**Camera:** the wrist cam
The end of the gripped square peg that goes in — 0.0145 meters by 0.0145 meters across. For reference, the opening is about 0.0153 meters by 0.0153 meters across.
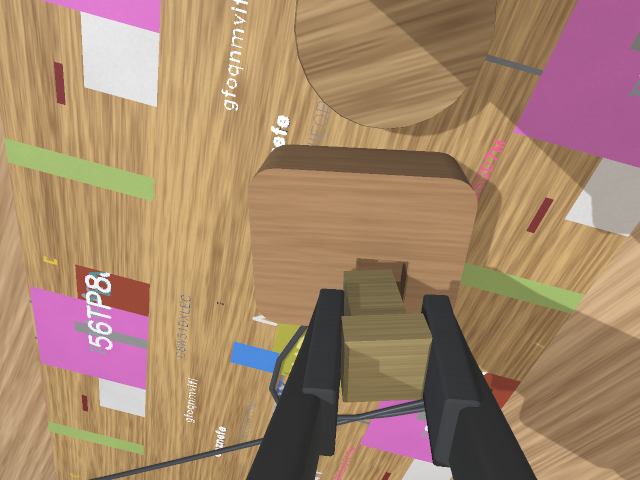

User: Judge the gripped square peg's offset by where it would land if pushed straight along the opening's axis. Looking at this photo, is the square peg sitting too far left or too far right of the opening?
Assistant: It's sitting too far left.
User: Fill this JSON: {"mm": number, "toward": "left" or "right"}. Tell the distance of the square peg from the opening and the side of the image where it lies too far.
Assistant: {"mm": 4, "toward": "left"}
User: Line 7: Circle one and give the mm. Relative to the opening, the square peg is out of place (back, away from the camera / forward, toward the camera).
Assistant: Back, away from the camera, 1 mm
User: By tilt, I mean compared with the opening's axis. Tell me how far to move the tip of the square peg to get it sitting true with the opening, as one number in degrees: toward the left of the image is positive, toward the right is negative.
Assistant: -9°
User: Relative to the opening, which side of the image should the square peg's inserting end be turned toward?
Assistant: Right
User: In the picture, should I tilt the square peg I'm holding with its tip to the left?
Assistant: No
